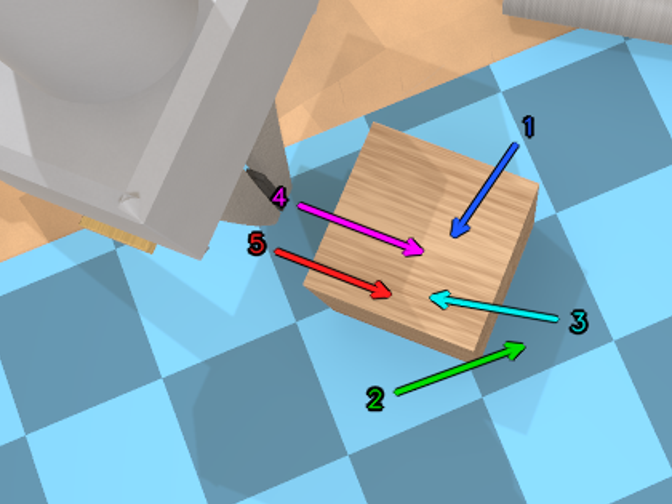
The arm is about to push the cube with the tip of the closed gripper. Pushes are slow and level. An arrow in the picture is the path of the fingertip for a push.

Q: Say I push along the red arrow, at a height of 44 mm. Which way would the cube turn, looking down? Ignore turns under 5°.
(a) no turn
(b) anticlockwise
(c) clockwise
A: b
